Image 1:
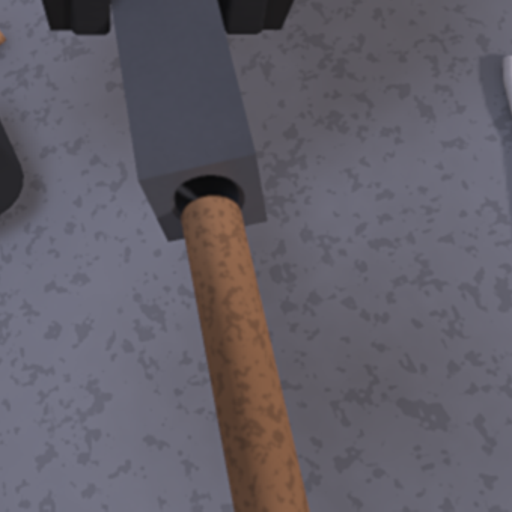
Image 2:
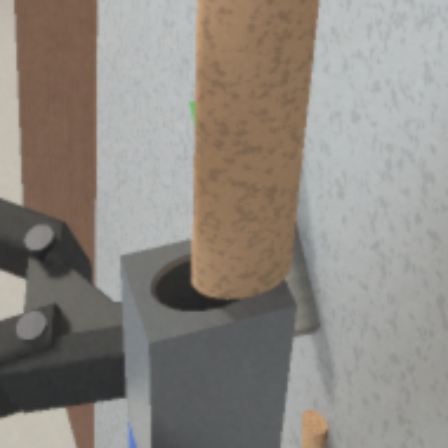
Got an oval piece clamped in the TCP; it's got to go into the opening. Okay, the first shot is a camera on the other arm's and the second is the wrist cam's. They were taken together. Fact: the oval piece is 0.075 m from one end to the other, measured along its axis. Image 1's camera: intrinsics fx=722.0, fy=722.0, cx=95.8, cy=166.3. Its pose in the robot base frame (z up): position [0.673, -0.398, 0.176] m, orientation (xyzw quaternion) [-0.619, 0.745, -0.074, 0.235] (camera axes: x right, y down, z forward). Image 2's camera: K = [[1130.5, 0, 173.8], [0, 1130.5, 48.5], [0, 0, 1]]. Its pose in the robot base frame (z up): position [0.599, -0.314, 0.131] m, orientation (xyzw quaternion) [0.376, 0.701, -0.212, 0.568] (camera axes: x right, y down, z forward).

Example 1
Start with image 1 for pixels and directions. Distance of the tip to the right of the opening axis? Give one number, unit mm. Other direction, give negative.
0.1
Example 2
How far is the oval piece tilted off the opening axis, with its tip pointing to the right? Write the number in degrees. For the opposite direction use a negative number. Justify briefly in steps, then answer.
Tip at (211, 218)
30 mm back along its center line: (264, 477)
If it were straight, that would be at (264, 477)
The difference has a component of 0.0 px to the left
At about 9.77 px/mm, that's 0.0 / 9.77 = 0.0 mm
Its tail end leans asin(0.0 / 30) = 0° that way
=> 0
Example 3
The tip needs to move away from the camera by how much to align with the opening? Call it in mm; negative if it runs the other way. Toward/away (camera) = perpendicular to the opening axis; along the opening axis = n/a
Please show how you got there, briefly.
Image 1: tip at (211, 218), opening at (207, 202)
Image 2: tip at (241, 271), opening at (206, 280)
Let g be the gap along the axis, d the offset away from image 1's camera, and s the offset to the right in image 1
s ≈ 0.1 mm
In image 1 it looks 2.1 mm out along the axis: 0.9 g + 0.44 d = 2.1
In image 2 it looks 4.2 mm across the axis (right is positive): 0.96 d - 0.28 s = 4.2
Solving: g = 0.2 mm, d = 4.4 mm
=> -4.4
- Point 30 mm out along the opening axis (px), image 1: (262, 470)
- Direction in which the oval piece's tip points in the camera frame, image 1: [-0.10, -0.86, 0.51]
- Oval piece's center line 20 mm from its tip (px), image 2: (248, 156)
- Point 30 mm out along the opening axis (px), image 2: (212, 97)
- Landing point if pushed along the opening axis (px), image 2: (241, 272)
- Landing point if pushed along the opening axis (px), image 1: (211, 217)
